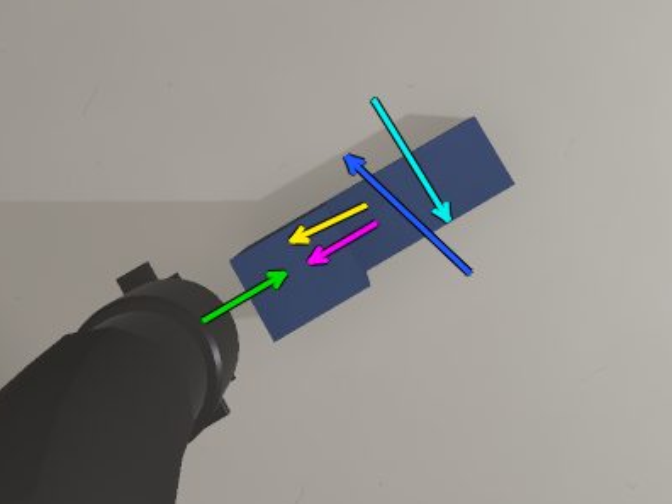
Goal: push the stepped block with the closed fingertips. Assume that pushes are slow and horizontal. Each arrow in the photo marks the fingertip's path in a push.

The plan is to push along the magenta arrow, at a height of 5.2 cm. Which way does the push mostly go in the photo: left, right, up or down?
left

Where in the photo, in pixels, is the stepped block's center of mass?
[340, 241]

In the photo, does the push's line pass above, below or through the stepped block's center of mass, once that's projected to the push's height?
Through it

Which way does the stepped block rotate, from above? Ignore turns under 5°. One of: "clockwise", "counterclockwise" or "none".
none
